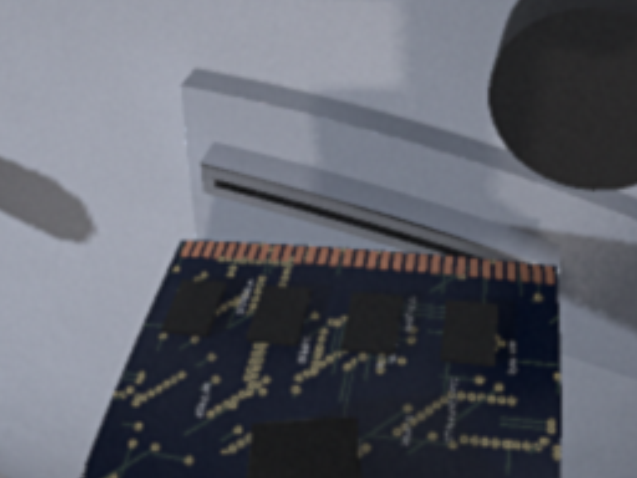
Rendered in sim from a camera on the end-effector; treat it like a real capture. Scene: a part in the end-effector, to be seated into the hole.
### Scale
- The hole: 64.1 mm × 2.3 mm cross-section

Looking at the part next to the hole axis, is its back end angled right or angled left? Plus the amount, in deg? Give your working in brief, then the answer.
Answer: Leading end at (360, 251)
20 mm back along its center line: (337, 353)
If it were straight, that would be at (323, 351)
The difference has a component of 13.9 px right
At about 6.99 px/mm, that's 13.9 / 6.99 = 2.0 mm
Its back end leans asin(2.0 / 20) = 6° that way, so its leading end points left
=> Right, 6°

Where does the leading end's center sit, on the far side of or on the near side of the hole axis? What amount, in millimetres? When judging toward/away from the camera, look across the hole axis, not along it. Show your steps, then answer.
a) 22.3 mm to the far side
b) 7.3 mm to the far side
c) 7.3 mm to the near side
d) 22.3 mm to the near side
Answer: Leading end at (360, 251), hole at (373, 227)
Gap along the axis ≈ 12.7 mm
Pushed straight in, it lands at (379, 199)
Its miss has a component of 28.0 px to the near side
Scale that way ≈ 3.84 px/mm
Offset = 28.0 / 3.84 = 7.3 mm
=> c

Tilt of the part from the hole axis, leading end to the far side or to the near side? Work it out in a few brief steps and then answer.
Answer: Leading end at (360, 251)
20 mm back along its center line: (337, 353)
If it were straight, that would be at (323, 351)
The difference has a component of 2.7 px to the near side
At about 3.54 px/mm, that's 2.7 / 3.54 = 0.8 mm
Its back end leans asin(0.8 / 20) = 2° that way, so its leading end points to the far side
=> Far side

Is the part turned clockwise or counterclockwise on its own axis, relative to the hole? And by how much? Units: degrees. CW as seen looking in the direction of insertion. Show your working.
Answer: Across its leading end, its midline runs from (188, 242) to (549, 267)
Matched to the hole, that would run from (181, 214) to (538, 294)
So it's rolled about 13° counterclockwise
=> Counterclockwise, 13°

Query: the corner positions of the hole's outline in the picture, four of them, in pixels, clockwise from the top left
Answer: (215, 178), (537, 276), (532, 283), (216, 187)

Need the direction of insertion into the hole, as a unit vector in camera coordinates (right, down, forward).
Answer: [0.31, -0.80, 0.51]

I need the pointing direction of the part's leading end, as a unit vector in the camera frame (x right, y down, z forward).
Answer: [0.21, -0.81, 0.54]
